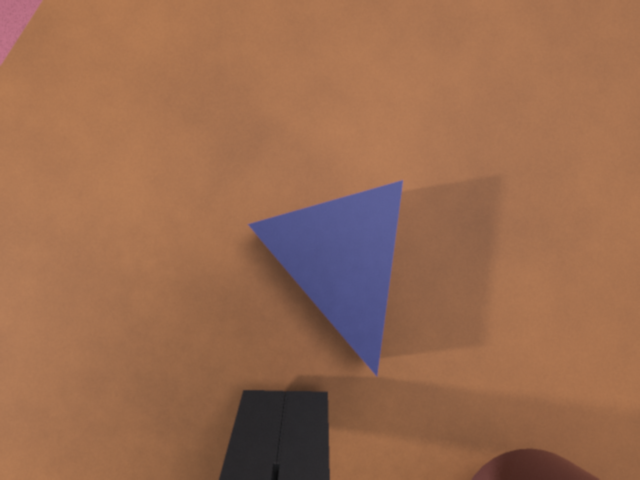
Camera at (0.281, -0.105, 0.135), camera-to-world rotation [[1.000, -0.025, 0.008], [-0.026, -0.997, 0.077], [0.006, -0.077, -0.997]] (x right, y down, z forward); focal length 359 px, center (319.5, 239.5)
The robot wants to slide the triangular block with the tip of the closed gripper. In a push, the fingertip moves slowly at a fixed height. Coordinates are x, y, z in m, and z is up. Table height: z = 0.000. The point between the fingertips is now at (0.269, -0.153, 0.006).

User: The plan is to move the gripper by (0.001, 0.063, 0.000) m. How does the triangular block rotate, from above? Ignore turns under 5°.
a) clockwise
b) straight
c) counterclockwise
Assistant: a

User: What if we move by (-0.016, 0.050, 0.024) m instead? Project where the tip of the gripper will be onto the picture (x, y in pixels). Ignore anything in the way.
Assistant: (221, 264)

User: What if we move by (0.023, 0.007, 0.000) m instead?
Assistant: (352, 384)

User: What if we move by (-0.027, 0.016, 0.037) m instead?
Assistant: (163, 402)

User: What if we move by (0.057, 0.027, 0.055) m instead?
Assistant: (542, 369)
